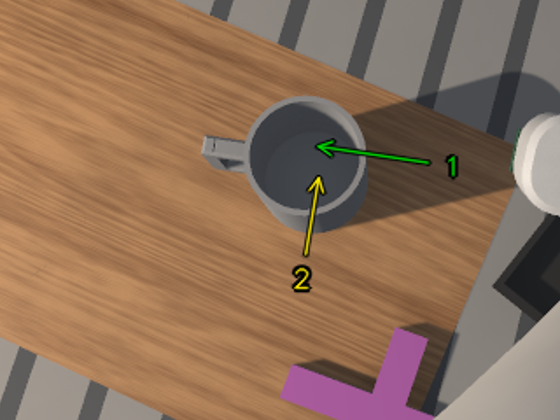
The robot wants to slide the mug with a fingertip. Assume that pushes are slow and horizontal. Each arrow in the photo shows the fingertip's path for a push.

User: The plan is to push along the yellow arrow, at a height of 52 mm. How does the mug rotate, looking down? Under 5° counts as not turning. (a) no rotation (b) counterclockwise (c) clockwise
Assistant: b
